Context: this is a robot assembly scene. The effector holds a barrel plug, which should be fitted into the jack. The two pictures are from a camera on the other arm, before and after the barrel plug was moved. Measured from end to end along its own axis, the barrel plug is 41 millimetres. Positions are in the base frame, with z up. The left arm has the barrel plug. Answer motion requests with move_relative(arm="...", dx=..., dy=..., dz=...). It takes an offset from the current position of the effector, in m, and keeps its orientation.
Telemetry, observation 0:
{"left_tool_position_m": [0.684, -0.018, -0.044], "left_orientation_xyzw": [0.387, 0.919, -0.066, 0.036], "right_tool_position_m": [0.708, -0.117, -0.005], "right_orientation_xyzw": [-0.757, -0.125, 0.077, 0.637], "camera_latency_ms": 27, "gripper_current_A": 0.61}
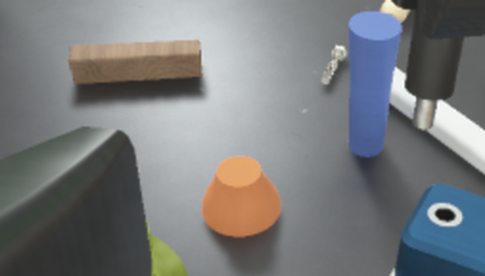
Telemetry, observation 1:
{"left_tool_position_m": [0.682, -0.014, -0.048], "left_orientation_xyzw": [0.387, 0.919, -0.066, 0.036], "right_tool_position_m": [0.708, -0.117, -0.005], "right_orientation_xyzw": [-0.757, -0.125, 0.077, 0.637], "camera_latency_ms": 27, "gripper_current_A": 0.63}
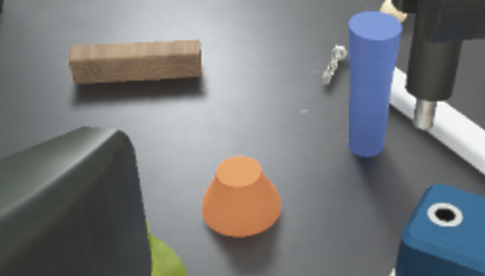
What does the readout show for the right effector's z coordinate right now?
-0.005
